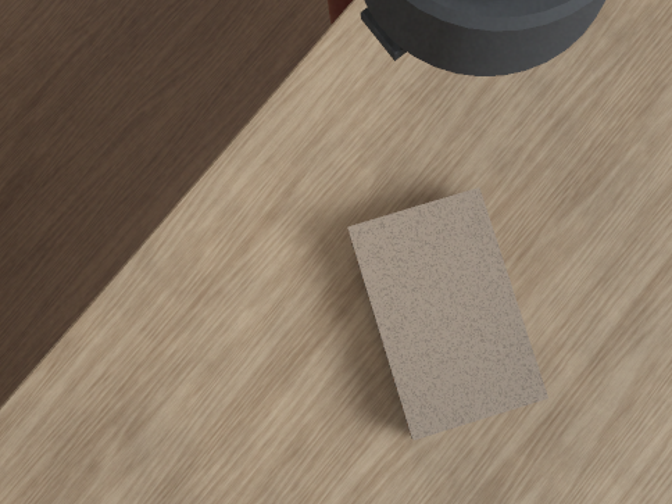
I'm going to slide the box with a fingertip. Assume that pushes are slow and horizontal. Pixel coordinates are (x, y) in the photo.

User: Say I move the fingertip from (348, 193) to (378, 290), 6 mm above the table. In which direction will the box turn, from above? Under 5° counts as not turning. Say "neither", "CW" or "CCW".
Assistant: CCW
